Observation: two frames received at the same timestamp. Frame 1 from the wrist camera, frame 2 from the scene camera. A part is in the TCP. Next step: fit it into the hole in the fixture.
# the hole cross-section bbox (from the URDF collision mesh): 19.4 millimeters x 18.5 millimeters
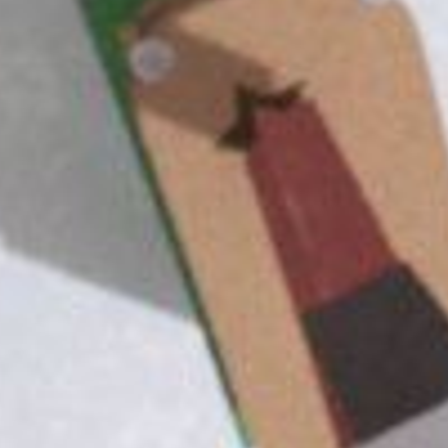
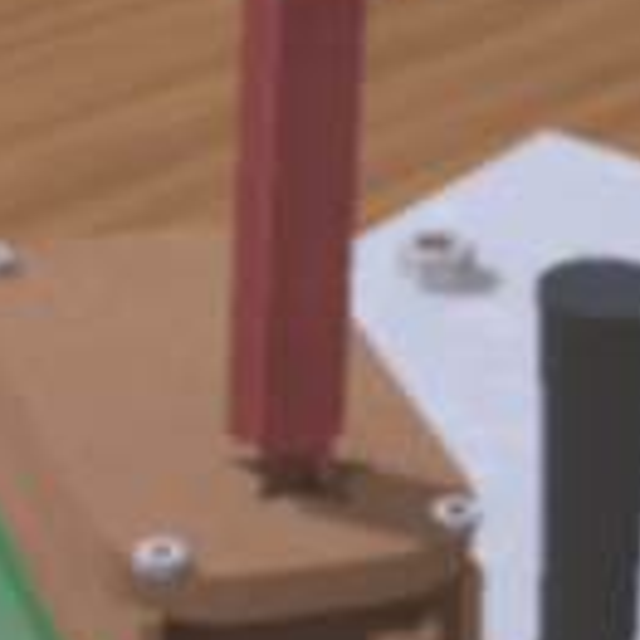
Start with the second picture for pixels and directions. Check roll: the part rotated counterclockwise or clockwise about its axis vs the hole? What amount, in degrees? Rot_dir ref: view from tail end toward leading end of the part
9° counterclockwise

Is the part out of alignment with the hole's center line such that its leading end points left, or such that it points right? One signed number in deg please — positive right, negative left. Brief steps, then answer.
Leading end at [287, 446]
50 mm back along its center line: [304, 77]
If it were straight, that would be at [291, 90]
The difference has a component of 12.6 px right
At about 8.1 px/mm, that's 12.6 / 8.1 = 1.6 mm
Its tail end leans asin(1.6 / 50) = 2° that way, so its leading end points left
=> -2

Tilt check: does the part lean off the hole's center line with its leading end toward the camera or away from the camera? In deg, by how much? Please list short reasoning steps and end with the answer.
Leading end at [287, 446]
50 mm back along its center line: [304, 77]
If it were straight, that would be at [291, 90]
The difference has a component of 15.7 px away from the camera
At about 3.23 px/mm, that's 15.7 / 3.23 = 4.9 mm
Its tail end leans asin(4.9 / 50) = 6° that way, so its leading end points toward the camera
=> 6° toward

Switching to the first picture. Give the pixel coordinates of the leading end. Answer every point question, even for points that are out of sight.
[286, 135]

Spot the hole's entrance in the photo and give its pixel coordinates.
[268, 128]

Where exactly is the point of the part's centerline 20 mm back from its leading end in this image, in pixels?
[309, 187]

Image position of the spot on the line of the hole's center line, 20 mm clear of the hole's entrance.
[294, 166]

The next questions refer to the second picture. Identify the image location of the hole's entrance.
[304, 473]

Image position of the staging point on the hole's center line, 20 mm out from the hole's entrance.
[306, 336]

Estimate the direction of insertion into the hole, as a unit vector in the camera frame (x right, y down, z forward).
[-0.07, 0.86, 0.50]

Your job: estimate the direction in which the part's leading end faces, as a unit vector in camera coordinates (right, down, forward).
[-0.09, 0.91, 0.41]

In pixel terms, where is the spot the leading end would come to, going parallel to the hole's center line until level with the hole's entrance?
[287, 472]

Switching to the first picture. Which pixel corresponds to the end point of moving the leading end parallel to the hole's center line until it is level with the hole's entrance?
[281, 128]
